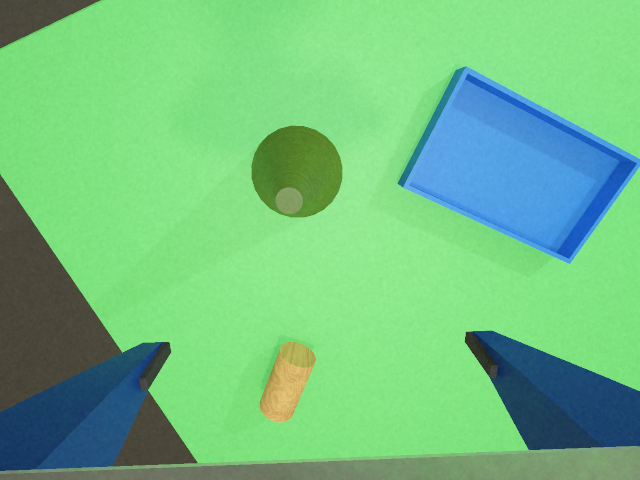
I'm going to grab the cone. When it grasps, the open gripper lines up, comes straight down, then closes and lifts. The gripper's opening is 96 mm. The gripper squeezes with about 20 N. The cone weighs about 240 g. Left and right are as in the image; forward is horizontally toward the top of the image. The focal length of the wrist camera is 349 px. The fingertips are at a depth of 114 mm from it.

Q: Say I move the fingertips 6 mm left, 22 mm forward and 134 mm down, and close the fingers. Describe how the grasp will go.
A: It's held firmly, and lifts cleanly.
